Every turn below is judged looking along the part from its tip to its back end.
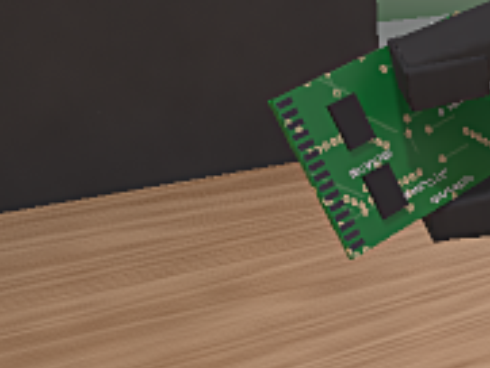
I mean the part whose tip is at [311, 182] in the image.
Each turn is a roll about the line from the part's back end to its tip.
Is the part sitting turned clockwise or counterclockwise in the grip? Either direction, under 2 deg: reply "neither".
counterclockwise

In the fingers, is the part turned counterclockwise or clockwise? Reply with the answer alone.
counterclockwise
